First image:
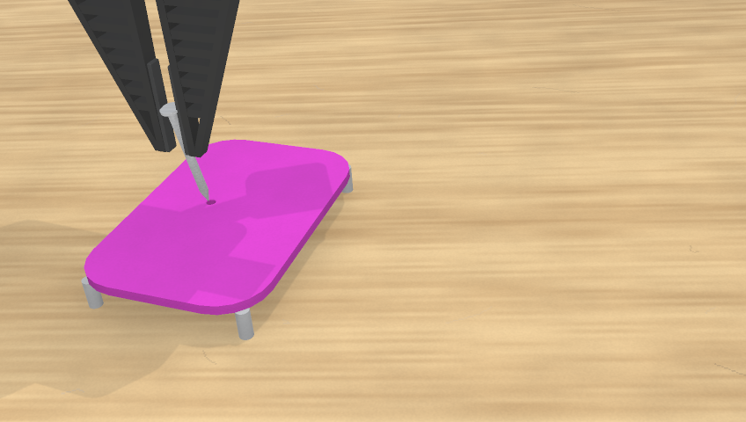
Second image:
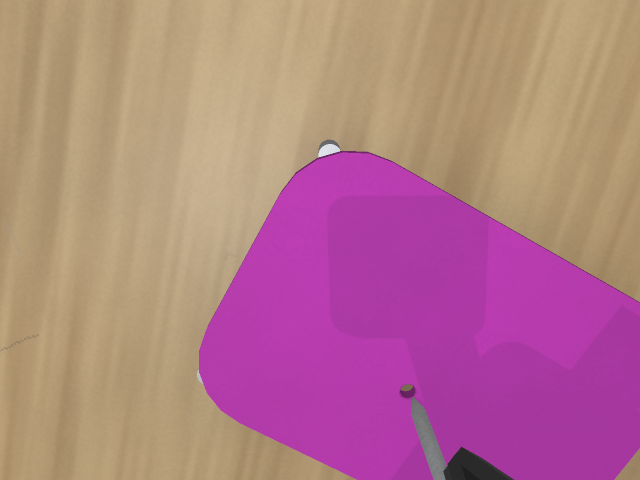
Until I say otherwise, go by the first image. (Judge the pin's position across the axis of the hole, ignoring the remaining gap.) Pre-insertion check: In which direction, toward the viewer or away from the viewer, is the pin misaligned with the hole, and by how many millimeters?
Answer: Toward the viewer, 0.9 mm
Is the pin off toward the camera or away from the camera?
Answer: toward the camera
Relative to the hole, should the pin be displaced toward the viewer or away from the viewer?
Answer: Away from the viewer
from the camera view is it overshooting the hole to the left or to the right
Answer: to the left
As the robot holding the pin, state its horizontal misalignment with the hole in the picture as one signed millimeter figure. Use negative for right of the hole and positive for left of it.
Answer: +0.8 mm
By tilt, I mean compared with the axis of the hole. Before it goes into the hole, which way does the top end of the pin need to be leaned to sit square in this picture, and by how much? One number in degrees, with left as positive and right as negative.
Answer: -9°
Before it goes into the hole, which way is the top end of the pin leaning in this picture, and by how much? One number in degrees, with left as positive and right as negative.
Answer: 9°
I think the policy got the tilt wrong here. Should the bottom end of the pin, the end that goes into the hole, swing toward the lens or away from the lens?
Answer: toward
